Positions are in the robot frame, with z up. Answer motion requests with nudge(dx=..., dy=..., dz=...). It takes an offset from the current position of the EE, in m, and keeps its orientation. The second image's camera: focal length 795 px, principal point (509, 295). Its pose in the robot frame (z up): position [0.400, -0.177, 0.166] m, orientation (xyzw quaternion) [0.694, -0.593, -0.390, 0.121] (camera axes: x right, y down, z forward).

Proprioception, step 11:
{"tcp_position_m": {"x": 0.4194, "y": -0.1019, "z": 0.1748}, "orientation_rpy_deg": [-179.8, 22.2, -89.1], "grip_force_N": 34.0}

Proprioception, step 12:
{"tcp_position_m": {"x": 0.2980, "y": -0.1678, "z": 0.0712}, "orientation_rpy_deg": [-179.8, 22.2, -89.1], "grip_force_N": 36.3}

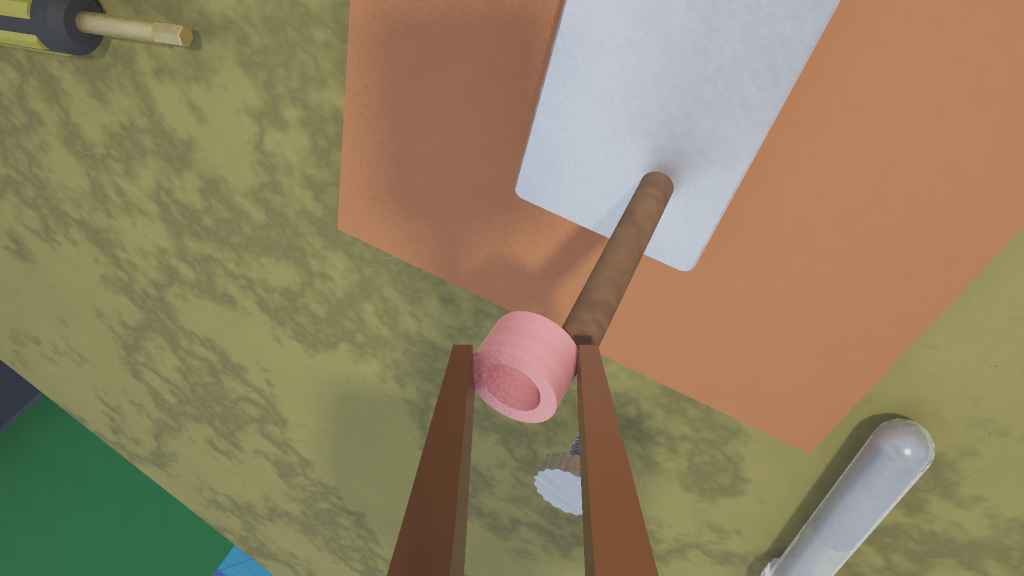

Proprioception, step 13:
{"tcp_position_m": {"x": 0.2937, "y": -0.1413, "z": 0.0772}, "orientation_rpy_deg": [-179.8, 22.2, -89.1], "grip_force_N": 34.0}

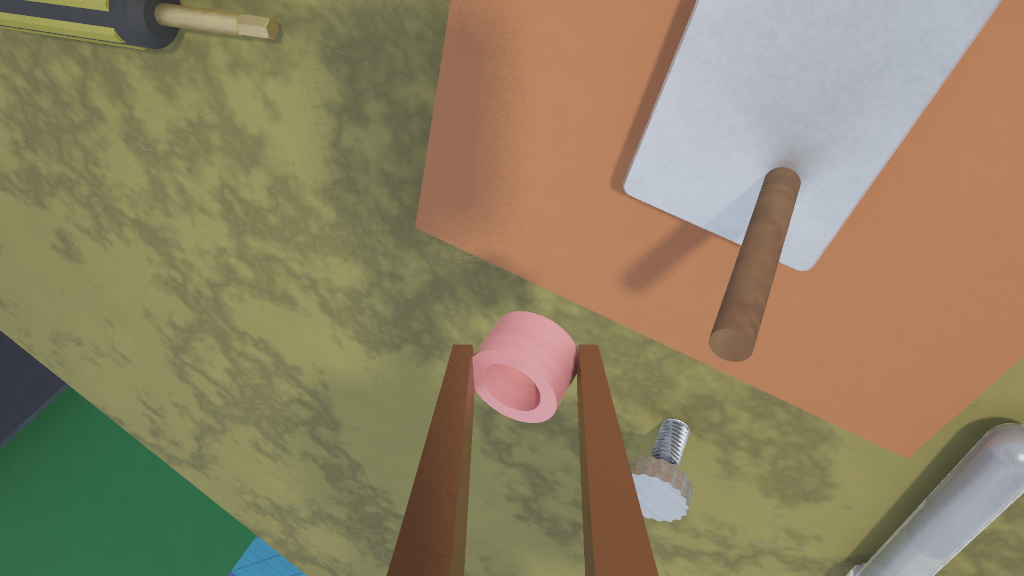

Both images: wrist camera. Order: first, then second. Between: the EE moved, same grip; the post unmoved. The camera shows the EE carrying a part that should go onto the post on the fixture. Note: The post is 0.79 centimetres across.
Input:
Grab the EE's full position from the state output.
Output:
{"x": 0.2937, "y": -0.1413, "z": 0.0772}
